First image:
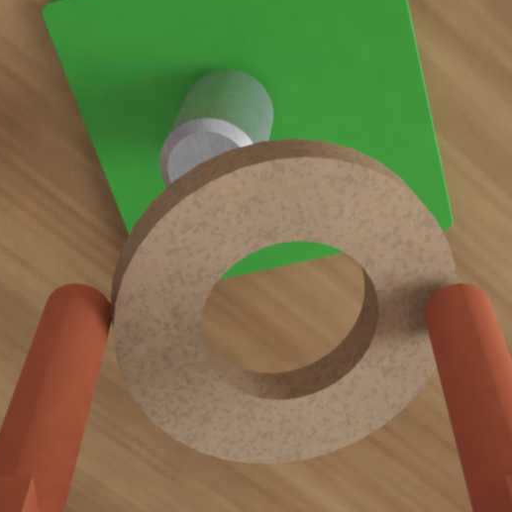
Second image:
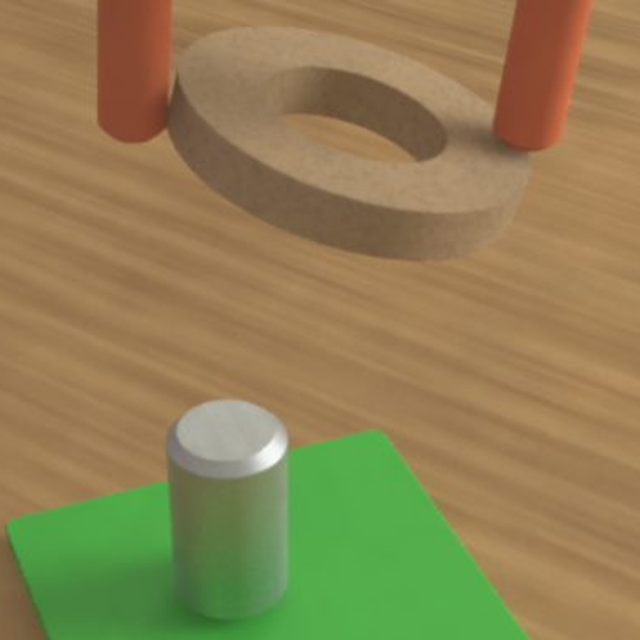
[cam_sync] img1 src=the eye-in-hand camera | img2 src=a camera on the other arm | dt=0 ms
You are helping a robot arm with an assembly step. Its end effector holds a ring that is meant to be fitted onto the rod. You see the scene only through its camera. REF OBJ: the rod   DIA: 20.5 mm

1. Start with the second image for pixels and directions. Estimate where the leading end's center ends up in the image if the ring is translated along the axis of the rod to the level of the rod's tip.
[333, 426]
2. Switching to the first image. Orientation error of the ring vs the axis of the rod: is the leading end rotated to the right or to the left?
left
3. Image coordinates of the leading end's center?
[280, 299]
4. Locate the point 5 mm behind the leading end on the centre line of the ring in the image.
[286, 315]
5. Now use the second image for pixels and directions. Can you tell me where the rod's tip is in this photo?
[226, 429]
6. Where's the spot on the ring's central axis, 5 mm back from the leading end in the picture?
[351, 130]
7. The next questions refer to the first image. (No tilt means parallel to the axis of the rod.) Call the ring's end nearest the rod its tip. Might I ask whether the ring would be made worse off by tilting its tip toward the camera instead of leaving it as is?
No
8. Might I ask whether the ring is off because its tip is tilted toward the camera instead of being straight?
No
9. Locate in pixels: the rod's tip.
[208, 171]
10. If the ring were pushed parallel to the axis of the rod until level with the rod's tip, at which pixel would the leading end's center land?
[297, 177]
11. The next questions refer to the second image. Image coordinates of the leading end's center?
[340, 161]
